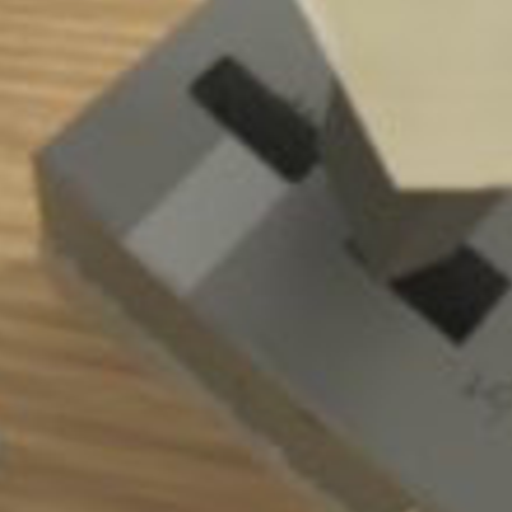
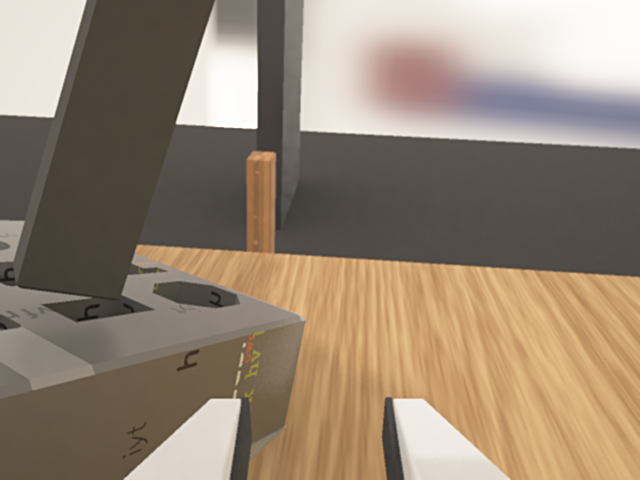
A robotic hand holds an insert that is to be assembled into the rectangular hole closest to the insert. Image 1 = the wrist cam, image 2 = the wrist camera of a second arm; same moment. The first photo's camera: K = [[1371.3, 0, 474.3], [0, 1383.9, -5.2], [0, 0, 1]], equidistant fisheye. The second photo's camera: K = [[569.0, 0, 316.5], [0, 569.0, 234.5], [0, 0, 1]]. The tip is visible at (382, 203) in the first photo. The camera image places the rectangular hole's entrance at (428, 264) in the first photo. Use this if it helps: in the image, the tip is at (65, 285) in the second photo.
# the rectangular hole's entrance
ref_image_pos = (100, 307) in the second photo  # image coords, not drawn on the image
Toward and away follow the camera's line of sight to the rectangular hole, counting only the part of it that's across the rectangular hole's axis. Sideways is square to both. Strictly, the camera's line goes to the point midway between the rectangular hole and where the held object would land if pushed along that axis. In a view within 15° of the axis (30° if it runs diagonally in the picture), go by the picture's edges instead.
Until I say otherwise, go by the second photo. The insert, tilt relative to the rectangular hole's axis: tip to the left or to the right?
Left
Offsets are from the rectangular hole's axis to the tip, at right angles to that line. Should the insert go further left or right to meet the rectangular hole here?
right
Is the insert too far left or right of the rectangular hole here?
left
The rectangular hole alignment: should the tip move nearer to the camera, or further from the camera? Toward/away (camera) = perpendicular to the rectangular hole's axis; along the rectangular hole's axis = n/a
Further
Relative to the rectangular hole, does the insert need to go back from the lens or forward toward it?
Back from the lens, 7.5 mm.
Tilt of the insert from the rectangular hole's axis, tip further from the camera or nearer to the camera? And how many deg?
Further, 6°
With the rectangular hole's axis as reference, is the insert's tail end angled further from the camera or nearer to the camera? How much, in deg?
Nearer, 6°
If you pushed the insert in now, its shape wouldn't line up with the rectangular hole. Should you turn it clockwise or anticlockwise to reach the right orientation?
Turn it anticlockwise.
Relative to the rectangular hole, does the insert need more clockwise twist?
No.
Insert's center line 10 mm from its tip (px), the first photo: (389, 190)
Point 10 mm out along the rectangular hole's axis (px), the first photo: (440, 246)
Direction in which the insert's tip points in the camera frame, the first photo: [-0.17, 0.35, 0.92]
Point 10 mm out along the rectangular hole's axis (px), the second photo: (106, 273)
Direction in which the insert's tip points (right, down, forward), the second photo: [-0.35, 0.92, 0.17]
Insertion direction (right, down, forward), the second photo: [-0.20, 0.97, 0.13]
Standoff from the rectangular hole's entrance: 7.5 mm
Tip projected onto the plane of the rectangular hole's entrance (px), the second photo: (61, 312)
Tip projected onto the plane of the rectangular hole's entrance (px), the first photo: (374, 218)
